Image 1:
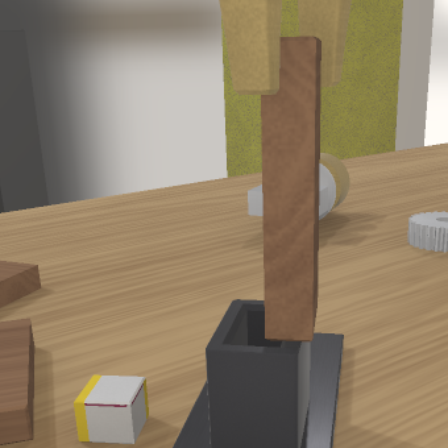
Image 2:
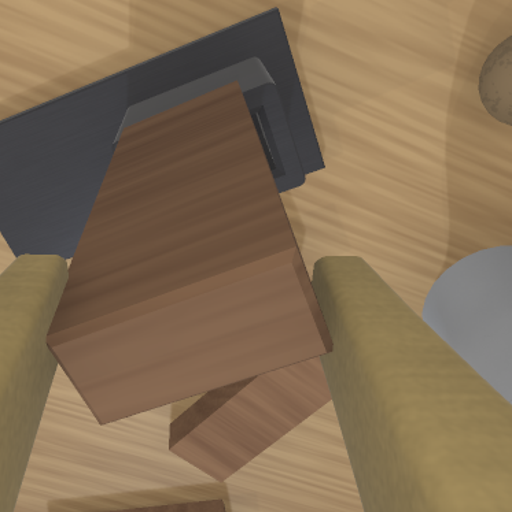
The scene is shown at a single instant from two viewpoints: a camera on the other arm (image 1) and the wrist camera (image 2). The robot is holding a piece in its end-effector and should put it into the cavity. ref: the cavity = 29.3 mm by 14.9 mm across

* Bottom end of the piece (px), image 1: (292, 323)
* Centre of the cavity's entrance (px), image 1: (261, 323)
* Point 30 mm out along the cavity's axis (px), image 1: (260, 229)
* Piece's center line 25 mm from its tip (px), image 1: (292, 245)
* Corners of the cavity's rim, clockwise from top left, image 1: (246, 305), (291, 307), (279, 345), (228, 342)
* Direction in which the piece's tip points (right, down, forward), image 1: [0.03, 0.93, 0.36]
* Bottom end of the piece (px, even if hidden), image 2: (191, 130)
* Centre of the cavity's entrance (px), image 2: (210, 164)
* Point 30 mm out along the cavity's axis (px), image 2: (214, 216)
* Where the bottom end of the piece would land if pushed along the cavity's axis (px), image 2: (191, 130)
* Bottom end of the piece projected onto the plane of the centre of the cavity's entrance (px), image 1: (292, 323)

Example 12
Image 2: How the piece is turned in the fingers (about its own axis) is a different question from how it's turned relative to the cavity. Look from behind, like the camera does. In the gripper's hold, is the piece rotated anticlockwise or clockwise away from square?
It's rotated anticlockwise by 23 degrees.

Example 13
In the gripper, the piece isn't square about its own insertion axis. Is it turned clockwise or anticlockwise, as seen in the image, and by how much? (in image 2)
anticlockwise, 23°

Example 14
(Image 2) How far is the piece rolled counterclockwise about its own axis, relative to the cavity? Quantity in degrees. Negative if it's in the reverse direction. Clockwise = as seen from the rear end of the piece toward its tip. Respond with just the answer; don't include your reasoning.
2

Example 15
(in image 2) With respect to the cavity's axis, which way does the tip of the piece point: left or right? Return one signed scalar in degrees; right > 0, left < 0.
0

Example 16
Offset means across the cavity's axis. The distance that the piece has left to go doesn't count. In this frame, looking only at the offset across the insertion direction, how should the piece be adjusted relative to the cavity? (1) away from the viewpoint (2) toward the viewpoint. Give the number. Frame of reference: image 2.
1

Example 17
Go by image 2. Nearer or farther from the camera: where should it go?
farther

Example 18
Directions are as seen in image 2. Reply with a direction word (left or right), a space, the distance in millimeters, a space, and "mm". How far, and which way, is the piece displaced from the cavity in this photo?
left 4.2 mm
